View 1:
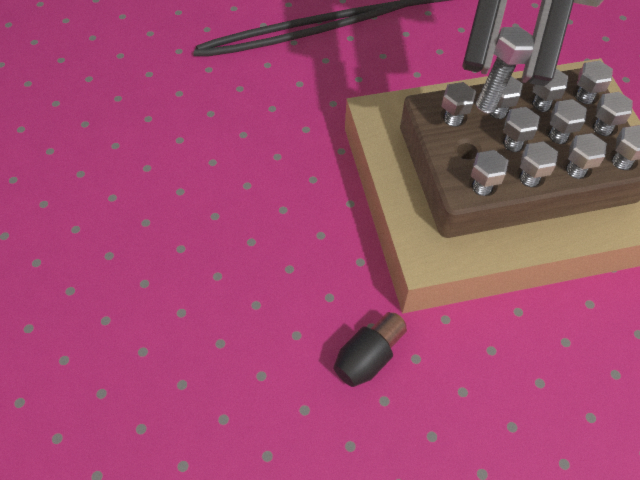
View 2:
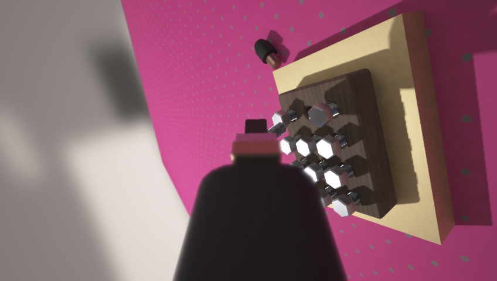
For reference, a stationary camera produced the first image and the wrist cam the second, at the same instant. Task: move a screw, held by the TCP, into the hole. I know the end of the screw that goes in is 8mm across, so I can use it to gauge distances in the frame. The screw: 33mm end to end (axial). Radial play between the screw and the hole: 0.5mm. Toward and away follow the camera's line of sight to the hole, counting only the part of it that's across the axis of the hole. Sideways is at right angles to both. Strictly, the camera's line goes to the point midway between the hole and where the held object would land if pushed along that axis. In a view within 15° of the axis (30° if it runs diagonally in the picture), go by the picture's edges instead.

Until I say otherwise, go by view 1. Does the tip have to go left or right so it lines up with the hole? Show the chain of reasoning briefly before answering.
Tip at [485, 106], hole at [468, 149]
Gap along the axis ≈ 26.2 mm
Pushed straight in, it lands at [471, 149]
Its miss has a component of 3.2 px right
Scale that way ≈ 2.38 px/mm
Offset = 3.2 / 2.38 = 1.3 mm
Answer: Left
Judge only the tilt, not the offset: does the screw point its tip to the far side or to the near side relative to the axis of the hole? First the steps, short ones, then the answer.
If it were straight, the screw would be seen about 45° from end-on
It's seen about 53° from end-on
Its back end leans 53 - 45 = 8° to the far side, so its tip points to the near side
Answer: Near side
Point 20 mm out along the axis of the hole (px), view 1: [478, 117]
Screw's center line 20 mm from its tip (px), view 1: [504, 65]
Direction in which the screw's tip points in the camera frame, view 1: [-0.15, 0.59, 0.79]
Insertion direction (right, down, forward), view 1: [-0.01, 0.52, 0.85]
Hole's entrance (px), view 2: [309, 112]
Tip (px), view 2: [282, 127]
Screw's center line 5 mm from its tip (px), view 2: [277, 130]
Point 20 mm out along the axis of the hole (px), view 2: [288, 121]
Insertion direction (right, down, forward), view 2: [0.81, -0.36, 0.46]
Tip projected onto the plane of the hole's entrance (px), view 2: [309, 114]
